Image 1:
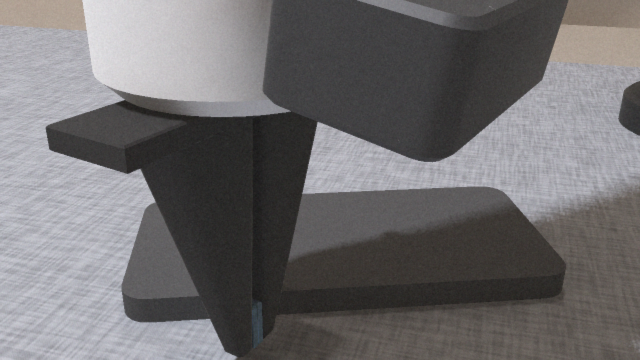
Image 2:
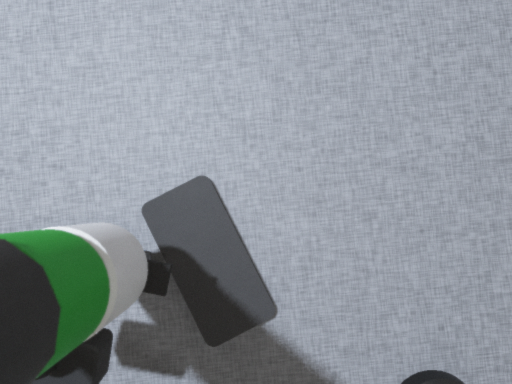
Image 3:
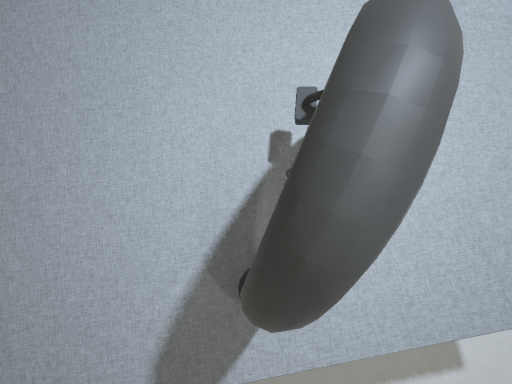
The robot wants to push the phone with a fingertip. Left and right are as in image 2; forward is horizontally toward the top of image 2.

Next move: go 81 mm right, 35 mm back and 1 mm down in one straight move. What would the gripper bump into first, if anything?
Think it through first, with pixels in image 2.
Path of the gripper's tip: (142, 253) to (222, 288)
Height above the table: 4 mm to 3 mm
After 15 mm, a finger hits the phone at (164, 258).
Answer: The phone
